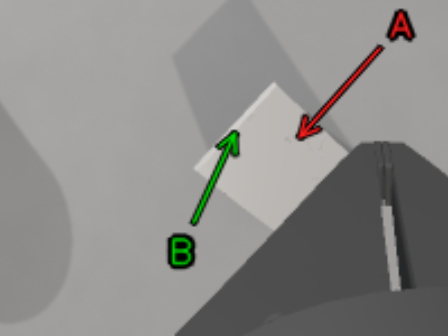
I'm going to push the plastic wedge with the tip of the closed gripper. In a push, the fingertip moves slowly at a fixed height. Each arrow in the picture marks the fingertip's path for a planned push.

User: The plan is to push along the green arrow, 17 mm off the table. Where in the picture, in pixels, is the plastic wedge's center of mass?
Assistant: (275, 159)

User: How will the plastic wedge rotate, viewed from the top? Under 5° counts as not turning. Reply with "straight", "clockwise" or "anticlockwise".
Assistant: clockwise
